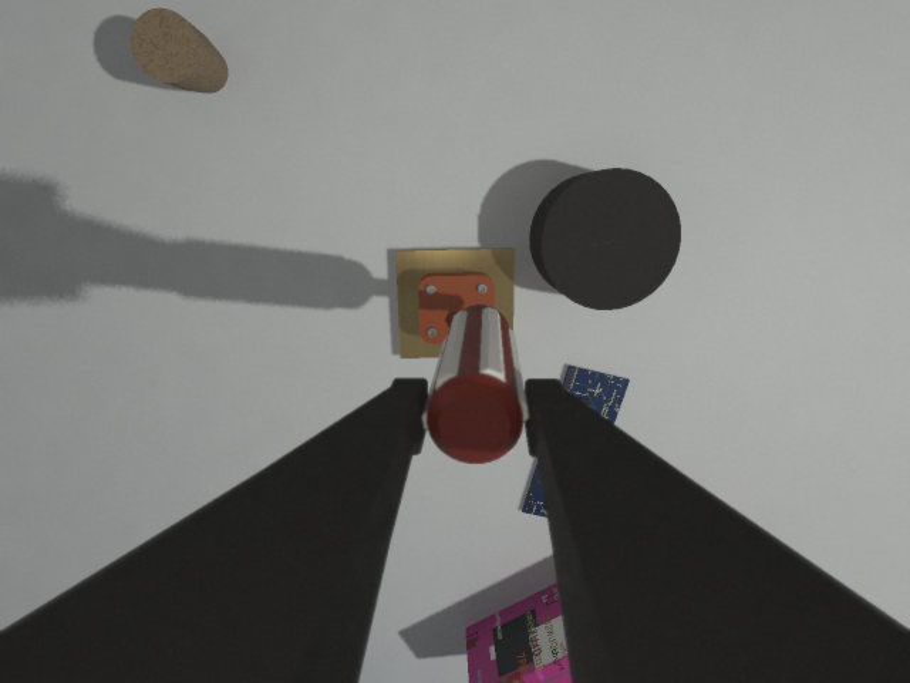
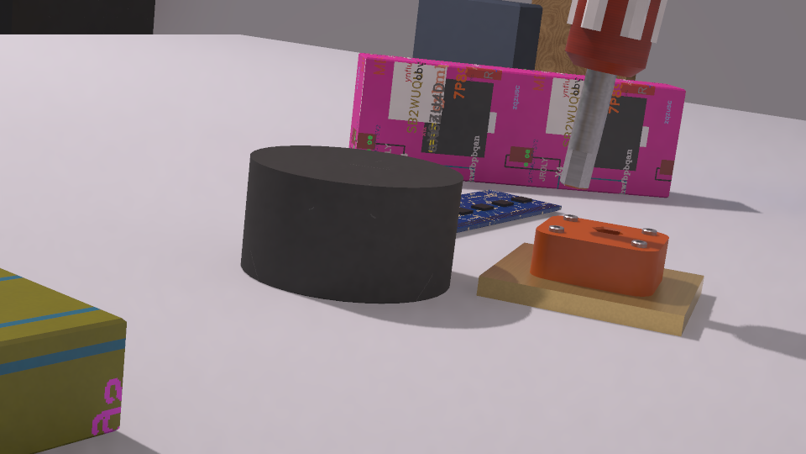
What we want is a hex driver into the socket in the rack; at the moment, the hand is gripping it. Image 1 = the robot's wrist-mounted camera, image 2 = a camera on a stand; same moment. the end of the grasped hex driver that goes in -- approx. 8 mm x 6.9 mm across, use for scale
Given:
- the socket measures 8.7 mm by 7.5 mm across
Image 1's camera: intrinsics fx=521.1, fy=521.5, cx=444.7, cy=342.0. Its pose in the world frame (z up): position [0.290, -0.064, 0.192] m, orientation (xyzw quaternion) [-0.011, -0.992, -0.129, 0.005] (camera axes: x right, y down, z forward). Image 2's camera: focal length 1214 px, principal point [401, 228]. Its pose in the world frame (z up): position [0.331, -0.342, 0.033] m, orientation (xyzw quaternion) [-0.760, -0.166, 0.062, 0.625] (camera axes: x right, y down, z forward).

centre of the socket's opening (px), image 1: [454, 320]
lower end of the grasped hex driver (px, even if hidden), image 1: [480, 311]
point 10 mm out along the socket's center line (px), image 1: [455, 325]
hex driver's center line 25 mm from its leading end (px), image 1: [479, 327]
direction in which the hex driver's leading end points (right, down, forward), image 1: [0.08, -0.29, 0.95]
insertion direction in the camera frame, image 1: [-0.01, -0.26, 0.97]
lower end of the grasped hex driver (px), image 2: [573, 186]
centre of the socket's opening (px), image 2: [609, 230]
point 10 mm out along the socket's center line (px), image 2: [615, 194]
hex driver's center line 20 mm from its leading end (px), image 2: [591, 113]
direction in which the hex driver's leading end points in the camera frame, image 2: [-0.21, 0.96, 0.21]
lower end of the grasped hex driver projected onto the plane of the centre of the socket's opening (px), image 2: [567, 227]
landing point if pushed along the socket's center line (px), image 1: [478, 306]

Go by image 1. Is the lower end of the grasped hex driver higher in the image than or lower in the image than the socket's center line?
higher

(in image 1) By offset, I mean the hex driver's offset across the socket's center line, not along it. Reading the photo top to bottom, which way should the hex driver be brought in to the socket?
Toward the bottom

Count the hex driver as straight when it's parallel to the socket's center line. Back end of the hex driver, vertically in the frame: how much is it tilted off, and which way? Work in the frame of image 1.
2°, down

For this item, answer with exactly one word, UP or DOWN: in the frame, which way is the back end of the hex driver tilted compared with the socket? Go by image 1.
DOWN

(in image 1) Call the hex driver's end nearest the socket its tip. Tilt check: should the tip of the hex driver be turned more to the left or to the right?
left

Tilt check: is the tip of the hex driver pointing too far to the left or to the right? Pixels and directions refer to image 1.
right

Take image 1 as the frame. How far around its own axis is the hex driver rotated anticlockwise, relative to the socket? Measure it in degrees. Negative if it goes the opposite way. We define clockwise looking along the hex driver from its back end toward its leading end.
0
